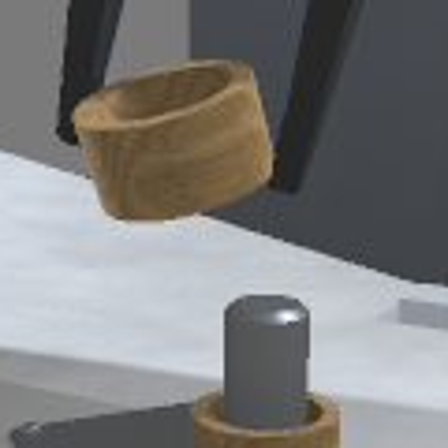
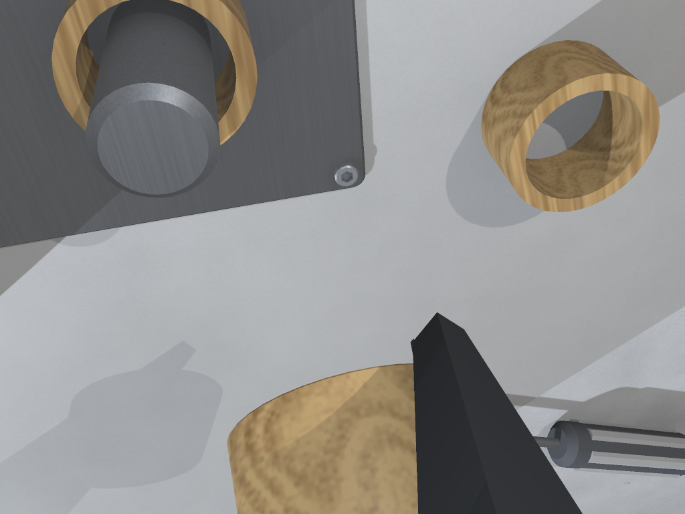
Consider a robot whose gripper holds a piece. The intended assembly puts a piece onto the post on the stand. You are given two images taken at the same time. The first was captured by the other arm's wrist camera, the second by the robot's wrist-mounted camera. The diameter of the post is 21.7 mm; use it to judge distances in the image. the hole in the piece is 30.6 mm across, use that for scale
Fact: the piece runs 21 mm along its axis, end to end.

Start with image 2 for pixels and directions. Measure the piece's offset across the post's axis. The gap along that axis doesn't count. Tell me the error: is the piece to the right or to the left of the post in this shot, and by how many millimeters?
To the right, 26 millimeters
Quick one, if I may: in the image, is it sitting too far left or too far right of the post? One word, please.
right
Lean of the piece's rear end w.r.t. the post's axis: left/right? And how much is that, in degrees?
Right, 3°
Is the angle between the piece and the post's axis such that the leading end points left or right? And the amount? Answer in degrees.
Left, 3°
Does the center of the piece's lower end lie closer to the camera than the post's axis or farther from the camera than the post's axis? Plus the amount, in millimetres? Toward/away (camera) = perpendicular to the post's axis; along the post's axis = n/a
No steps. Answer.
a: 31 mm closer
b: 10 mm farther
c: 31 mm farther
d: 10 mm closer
c
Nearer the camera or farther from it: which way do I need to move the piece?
Nearer the camera.
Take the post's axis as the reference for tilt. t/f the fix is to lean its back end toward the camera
true
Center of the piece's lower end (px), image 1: [188, 183]
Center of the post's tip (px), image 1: [267, 303]
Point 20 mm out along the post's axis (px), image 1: [269, 225]
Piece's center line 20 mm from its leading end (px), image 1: [163, 95]
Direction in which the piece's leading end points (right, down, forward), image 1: [0.20, 0.82, 0.53]
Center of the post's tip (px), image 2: [154, 149]
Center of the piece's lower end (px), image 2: [350, 418]
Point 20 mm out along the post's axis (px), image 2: [150, 220]
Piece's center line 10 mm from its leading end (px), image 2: [365, 480]
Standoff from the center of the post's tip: 36 mm
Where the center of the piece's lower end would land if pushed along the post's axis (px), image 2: [314, 272]
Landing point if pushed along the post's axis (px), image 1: [188, 343]
